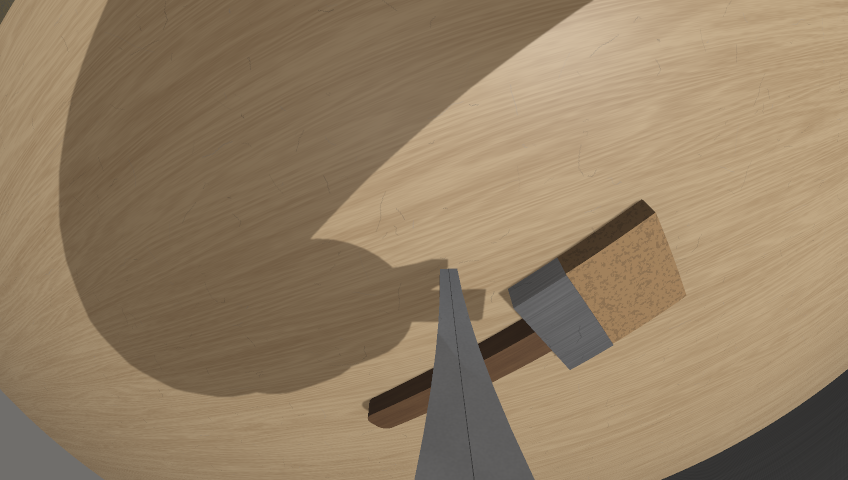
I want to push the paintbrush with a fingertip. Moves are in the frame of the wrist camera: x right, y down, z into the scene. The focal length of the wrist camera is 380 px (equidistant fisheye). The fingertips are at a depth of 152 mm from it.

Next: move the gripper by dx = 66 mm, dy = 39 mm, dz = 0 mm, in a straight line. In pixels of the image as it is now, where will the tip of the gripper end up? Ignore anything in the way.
(594, 362)

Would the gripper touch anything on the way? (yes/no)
no
